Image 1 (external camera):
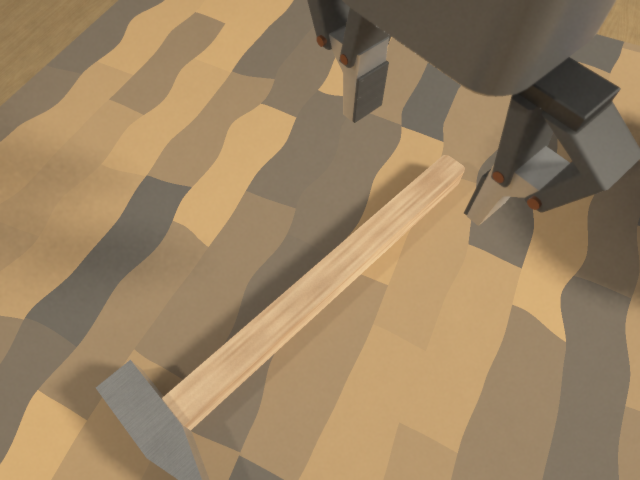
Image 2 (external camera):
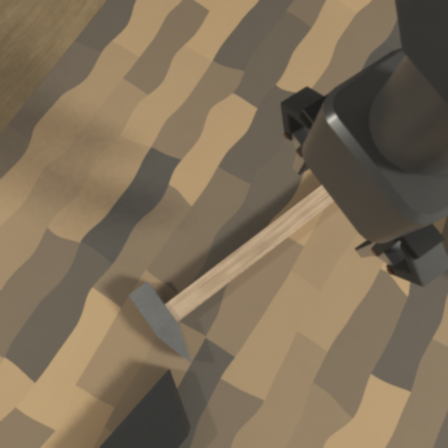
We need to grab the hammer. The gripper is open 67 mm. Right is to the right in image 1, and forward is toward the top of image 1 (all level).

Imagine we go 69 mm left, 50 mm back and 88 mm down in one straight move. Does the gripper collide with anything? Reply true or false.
false
